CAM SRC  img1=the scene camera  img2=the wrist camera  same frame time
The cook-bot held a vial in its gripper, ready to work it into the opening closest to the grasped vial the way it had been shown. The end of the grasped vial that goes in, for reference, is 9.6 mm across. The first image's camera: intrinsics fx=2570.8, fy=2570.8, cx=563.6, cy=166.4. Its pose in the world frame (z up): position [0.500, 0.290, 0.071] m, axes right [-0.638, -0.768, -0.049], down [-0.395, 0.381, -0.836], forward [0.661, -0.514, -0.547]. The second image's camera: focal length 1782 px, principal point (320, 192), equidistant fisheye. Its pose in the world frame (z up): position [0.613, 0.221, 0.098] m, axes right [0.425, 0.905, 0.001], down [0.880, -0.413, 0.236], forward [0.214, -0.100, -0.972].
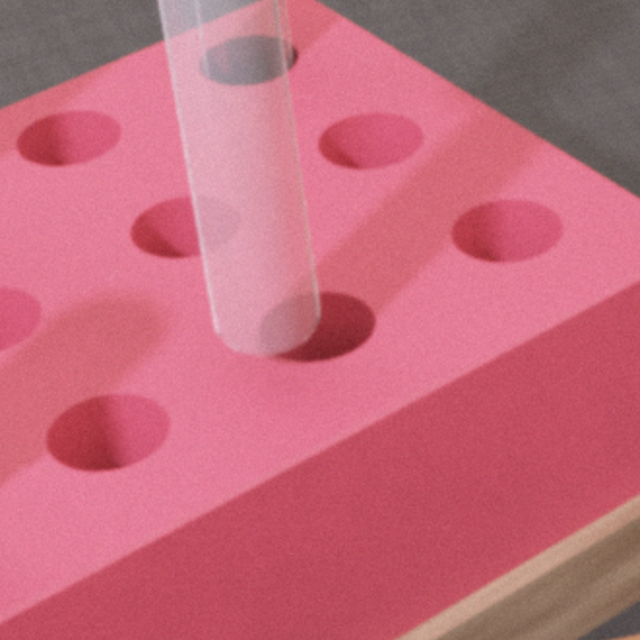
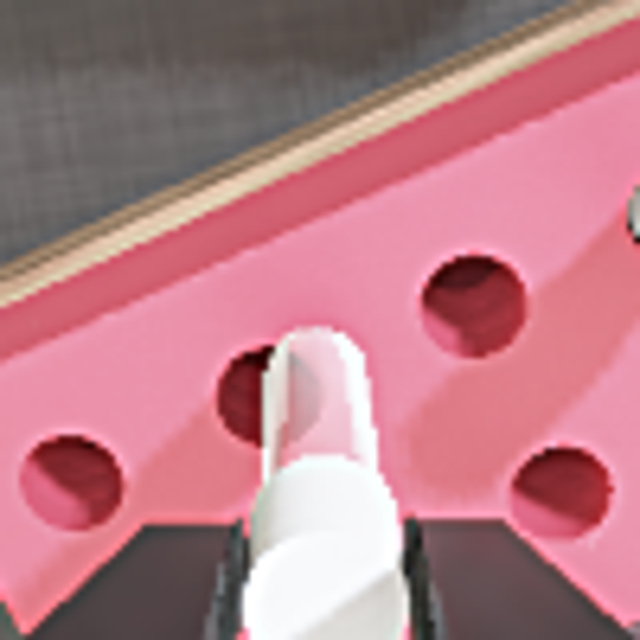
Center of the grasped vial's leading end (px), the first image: (268, 325)
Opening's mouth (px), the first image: (317, 326)
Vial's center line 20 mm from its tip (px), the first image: (240, 143)
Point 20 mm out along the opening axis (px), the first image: (294, 146)
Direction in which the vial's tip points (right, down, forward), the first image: [0.06, 0.82, 0.57]
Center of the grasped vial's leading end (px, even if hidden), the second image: (316, 371)
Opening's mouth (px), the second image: (268, 397)
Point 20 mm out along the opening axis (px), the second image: (263, 474)
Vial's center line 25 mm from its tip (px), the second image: (320, 462)
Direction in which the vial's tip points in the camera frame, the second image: [-0.02, -0.21, 0.98]
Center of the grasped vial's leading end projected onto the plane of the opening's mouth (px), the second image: (316, 357)
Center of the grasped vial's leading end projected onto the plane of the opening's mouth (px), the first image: (274, 363)

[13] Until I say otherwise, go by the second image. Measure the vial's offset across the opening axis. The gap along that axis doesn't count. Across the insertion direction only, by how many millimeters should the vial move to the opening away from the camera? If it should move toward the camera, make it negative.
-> +4.5 mm

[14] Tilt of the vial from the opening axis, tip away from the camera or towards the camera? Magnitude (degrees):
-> 2 degrees away

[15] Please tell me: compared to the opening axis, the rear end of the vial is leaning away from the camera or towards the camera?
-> Towards

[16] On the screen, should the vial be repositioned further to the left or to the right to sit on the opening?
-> It should be repositioned further to the left.

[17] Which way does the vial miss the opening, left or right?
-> right

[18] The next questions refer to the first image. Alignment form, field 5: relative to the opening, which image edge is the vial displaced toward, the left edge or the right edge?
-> Left edge

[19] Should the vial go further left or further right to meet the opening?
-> right
